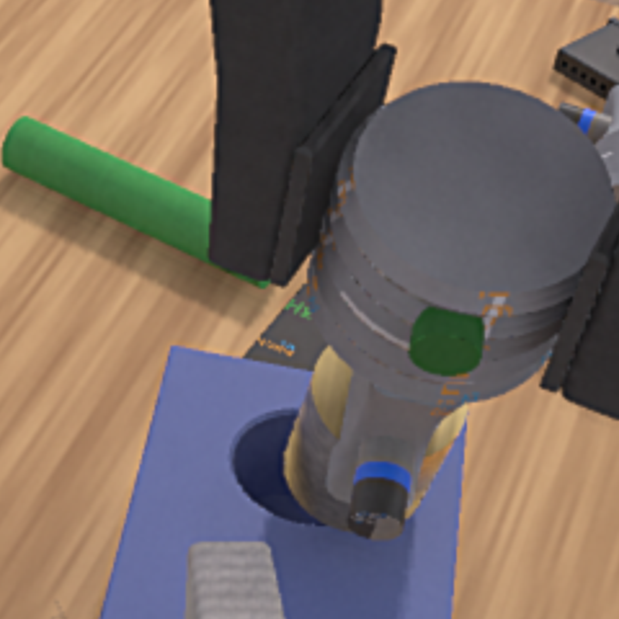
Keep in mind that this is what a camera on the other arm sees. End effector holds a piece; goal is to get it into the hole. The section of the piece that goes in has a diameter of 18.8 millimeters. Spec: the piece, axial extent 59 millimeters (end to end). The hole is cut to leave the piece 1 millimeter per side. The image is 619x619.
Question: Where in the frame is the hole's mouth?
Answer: [310, 465]

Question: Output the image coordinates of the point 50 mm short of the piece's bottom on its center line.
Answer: [459, 236]

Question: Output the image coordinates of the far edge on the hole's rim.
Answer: [324, 414]

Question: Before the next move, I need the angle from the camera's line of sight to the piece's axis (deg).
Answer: 31°

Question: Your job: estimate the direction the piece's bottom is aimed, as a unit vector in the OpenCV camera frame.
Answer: [-0.06, 0.41, 0.91]

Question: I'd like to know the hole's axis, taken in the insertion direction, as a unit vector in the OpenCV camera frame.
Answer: [-0.06, 0.64, 0.76]

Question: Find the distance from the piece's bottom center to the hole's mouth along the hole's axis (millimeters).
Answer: 3.3 mm

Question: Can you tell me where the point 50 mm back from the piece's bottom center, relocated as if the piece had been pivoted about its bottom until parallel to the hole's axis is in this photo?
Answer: [447, 144]

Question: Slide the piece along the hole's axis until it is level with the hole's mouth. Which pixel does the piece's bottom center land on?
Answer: [349, 489]

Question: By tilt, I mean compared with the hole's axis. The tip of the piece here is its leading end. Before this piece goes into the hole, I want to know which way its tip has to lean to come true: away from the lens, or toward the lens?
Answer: Toward the lens

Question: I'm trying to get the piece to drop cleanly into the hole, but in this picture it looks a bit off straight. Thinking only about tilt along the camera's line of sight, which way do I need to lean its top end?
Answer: Away from the camera

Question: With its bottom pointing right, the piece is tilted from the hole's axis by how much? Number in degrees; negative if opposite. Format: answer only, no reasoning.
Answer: -4

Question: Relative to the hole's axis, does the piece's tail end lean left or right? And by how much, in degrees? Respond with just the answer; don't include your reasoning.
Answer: Right, 4°

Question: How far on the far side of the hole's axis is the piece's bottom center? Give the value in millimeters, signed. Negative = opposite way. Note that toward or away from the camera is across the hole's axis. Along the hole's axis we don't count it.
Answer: -2.6
